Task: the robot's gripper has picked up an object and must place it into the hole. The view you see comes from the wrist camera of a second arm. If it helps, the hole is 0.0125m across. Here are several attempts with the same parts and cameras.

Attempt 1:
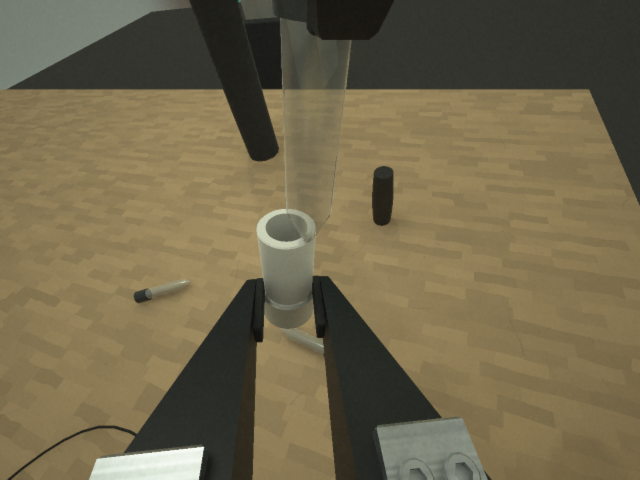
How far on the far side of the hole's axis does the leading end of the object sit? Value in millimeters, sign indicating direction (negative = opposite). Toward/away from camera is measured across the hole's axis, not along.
-5

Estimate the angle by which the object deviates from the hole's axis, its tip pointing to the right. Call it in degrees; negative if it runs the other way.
0

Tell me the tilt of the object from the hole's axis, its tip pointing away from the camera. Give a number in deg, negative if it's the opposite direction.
0

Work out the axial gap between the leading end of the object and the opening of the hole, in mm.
0 mm

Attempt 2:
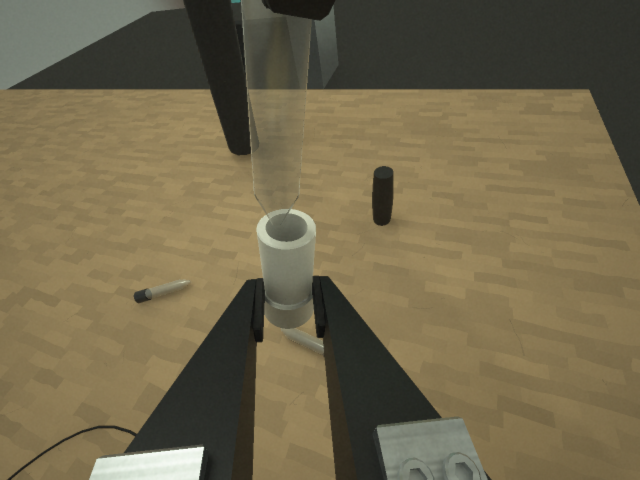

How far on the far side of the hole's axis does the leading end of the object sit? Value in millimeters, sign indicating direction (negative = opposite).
0

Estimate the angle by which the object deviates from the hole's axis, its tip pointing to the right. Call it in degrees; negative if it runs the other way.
-3

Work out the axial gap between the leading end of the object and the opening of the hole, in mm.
2 mm

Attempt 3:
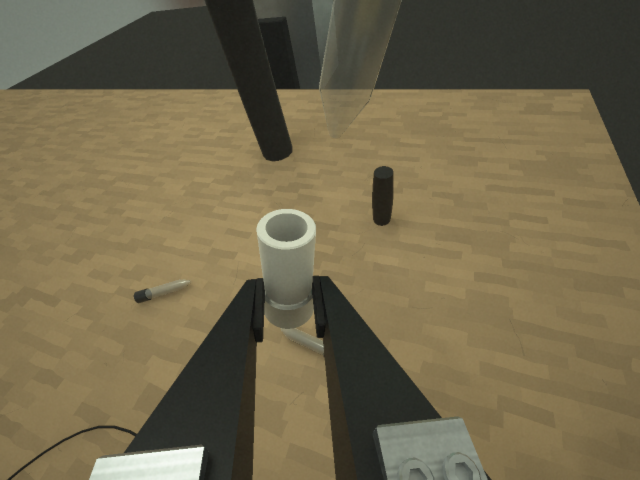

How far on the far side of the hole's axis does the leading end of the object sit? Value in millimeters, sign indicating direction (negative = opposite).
7

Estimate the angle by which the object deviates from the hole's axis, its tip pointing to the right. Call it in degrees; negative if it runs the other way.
-7

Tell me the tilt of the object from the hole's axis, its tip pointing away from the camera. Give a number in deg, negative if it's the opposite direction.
6

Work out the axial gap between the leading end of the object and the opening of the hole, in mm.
26 mm

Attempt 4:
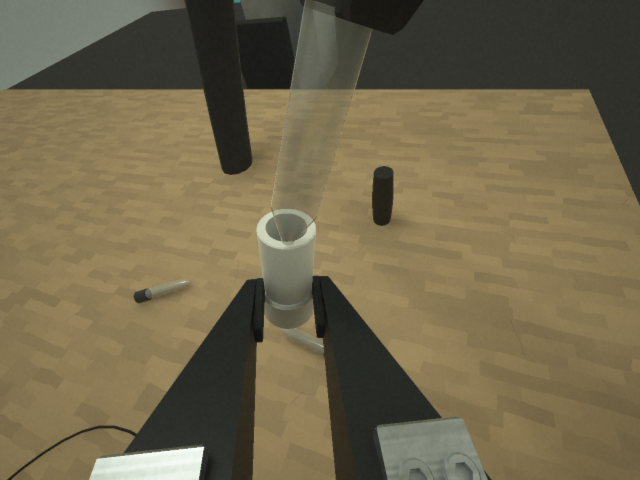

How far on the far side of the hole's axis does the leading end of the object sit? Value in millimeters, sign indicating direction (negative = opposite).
-8

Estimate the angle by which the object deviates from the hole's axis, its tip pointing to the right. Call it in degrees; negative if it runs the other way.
-11

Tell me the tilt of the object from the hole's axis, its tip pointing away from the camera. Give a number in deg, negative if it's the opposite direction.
-5

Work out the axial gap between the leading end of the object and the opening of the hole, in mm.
2 mm
